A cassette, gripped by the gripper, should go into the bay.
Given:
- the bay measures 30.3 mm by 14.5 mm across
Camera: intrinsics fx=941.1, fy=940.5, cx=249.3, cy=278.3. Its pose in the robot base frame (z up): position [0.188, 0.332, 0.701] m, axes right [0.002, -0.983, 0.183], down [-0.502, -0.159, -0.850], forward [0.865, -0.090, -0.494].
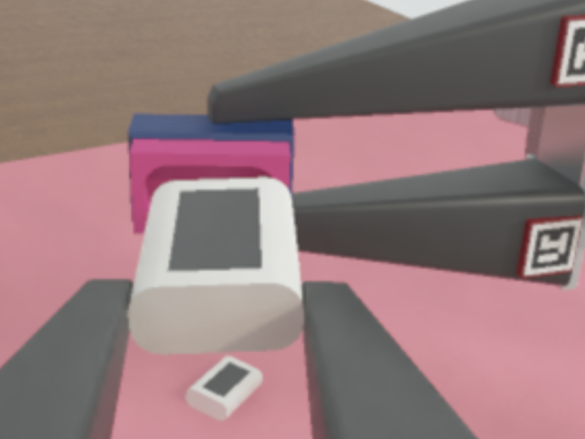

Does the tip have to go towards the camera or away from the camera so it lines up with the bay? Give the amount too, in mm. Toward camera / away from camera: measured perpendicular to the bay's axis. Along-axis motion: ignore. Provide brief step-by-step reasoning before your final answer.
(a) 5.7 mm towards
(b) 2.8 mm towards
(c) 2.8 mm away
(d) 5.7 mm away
Tip at (221, 208), bay at (210, 195)
Gap along the axis ≈ 20.0 mm
Pushed straight in, it lands at (223, 173)
Its miss has a component of 23.2 px towards the camera
Scale that way ≈ 4.08 px/mm
Offset = 23.2 / 4.08 = 5.7 mm
=> d

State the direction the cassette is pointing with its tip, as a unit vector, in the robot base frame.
[1.00, 0.00, -0.04]

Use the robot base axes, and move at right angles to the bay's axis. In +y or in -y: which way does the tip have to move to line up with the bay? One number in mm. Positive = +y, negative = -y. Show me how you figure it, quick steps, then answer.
Move right ≈ -2.7 mm, along [0.00, -0.99, 0.10]
Move away from the camera ≈ 5.7 mm, along [-0.04, -0.10, -0.99]
y: -2.7 × -0.99 + 5.7 × -0.1 = 2.1 mm
=> 2.1

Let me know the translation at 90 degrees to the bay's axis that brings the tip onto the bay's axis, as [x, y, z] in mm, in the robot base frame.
[-0.2, 2.1, -6.0]

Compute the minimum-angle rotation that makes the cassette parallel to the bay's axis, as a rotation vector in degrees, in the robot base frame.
[0, 0, 0]

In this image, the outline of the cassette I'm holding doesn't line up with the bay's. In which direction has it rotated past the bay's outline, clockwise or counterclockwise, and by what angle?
Counterclockwise, 3°.

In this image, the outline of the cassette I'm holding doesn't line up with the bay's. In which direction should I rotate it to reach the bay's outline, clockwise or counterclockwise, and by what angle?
Clockwise, 3°.

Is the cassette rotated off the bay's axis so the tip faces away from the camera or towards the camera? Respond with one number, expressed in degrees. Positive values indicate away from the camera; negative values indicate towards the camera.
0

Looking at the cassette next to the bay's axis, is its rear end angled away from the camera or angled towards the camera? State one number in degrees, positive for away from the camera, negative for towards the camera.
0

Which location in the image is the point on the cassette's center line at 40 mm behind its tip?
(216, 303)

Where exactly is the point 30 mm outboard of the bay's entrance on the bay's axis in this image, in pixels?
(205, 254)

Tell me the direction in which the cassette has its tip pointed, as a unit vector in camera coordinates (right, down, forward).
[-0.01, -0.47, 0.88]

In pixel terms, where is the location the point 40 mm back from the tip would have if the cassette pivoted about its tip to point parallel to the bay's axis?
(216, 304)

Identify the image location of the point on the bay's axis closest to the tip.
(206, 232)
